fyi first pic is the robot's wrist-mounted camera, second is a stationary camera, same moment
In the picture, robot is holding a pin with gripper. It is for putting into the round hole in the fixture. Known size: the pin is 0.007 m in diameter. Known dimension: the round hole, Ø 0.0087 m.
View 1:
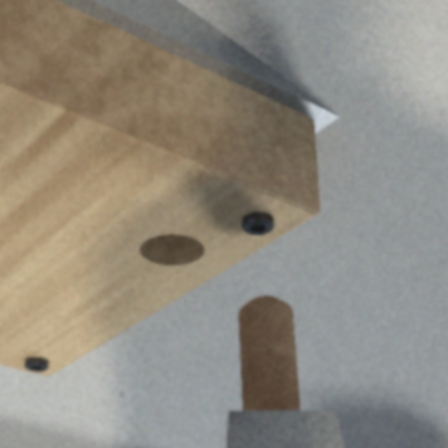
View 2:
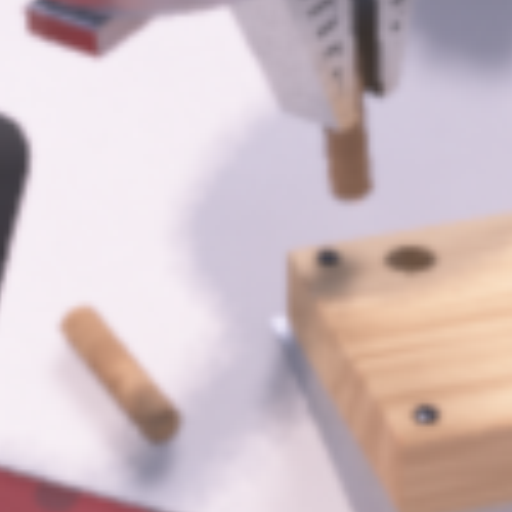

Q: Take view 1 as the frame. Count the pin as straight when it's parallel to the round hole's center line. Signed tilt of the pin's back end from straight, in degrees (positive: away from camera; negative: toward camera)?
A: -6°
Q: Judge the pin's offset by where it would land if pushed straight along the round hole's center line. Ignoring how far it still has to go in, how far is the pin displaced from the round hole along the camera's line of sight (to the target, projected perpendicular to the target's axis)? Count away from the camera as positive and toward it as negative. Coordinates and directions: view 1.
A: +0.9 mm
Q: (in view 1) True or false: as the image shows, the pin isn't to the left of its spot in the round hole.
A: True
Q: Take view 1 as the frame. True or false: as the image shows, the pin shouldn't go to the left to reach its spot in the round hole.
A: False
